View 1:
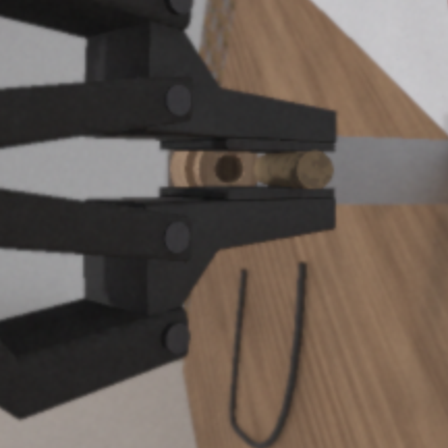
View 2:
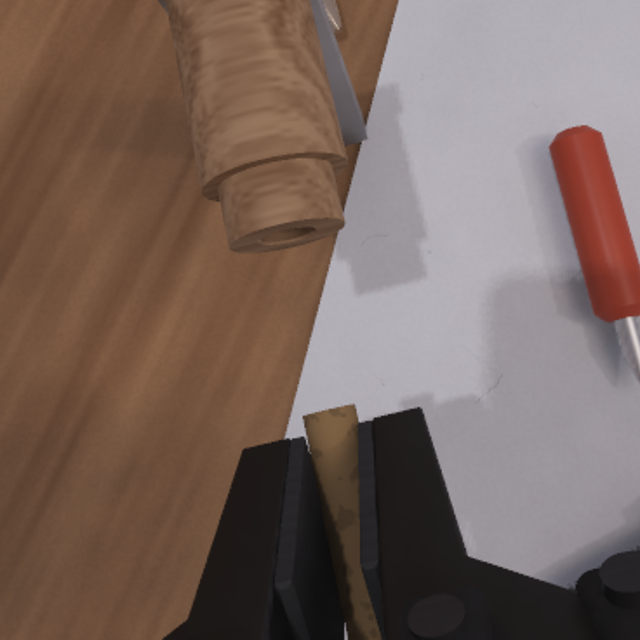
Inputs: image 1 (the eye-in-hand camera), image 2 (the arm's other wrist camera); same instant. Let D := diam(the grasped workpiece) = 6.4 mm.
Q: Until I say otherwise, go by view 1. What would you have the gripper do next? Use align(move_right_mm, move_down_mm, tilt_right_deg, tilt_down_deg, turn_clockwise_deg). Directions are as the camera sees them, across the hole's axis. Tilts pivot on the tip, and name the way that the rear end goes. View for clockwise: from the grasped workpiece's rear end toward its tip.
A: align(-3.7, -0.1, 0, 0, 0)
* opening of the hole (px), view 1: (229, 168)
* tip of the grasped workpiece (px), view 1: (268, 169)
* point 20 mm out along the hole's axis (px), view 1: (249, 169)
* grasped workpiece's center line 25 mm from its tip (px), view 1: (306, 169)
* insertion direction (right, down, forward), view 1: [-0.34, -0.07, 0.94]
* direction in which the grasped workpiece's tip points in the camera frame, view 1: [-0.34, -0.07, 0.94]
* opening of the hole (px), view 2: (287, 236)
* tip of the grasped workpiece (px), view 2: (328, 410)
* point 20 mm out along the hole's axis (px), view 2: (322, 400)
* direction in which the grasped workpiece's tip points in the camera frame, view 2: [-0.22, -0.94, 0.26]
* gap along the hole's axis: 2.11 cm
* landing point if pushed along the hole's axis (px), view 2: (292, 241)
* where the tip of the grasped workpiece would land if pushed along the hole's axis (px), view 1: (245, 169)
